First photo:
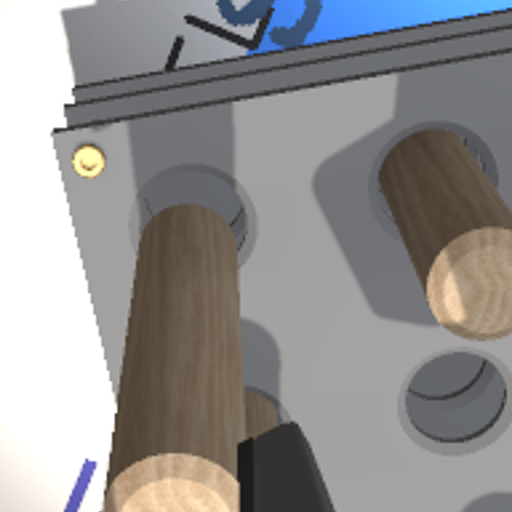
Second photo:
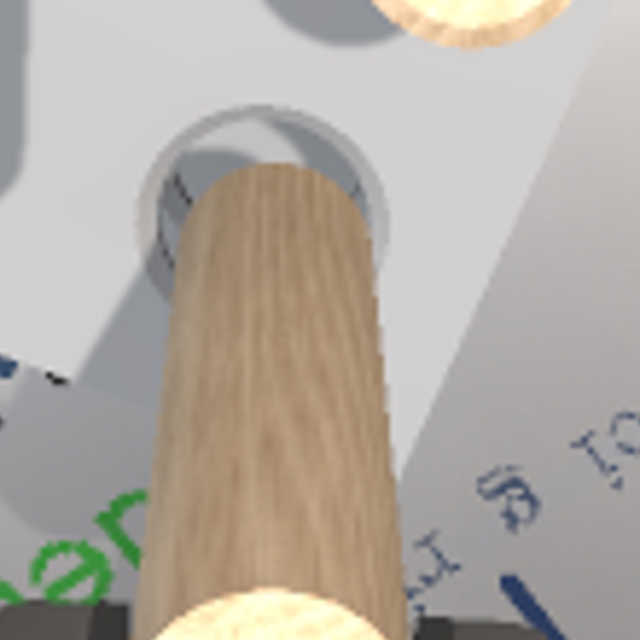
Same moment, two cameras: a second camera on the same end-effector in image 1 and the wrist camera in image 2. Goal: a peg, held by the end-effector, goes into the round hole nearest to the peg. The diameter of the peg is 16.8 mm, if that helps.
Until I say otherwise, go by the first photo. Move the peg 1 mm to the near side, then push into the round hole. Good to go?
Not yet. Tilt the peg's back end 2° to the near side, pivoting on its tip. Then make that move, and push it straight in.
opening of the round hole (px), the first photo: (193, 227)
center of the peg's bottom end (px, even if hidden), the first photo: (188, 246)
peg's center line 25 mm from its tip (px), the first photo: (185, 305)
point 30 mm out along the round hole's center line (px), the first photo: (190, 286)
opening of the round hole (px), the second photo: (262, 227)
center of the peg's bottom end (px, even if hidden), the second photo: (275, 248)
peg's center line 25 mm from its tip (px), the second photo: (274, 350)
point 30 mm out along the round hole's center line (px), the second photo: (252, 359)
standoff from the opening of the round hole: 7 mm
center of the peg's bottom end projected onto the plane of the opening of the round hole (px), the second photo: (277, 221)
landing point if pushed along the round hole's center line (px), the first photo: (188, 233)

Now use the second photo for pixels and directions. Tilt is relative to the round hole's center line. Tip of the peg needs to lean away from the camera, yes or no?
No

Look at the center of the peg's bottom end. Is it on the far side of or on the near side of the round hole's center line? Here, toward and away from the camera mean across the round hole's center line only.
near side
